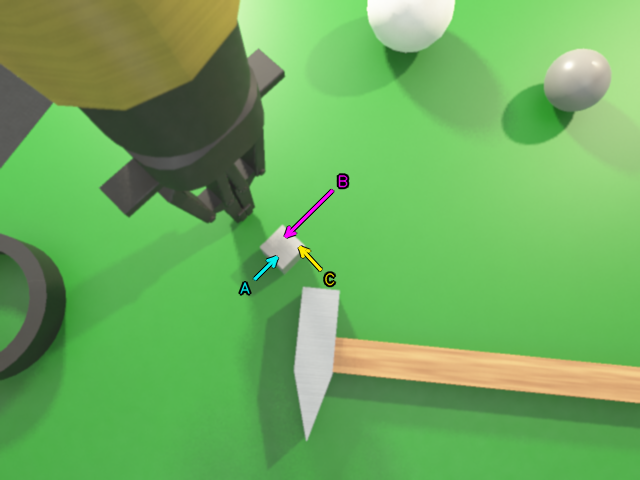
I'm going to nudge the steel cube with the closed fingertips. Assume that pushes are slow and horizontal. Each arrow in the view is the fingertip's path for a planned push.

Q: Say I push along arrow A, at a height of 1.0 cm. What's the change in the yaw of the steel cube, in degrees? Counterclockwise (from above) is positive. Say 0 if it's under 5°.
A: 0
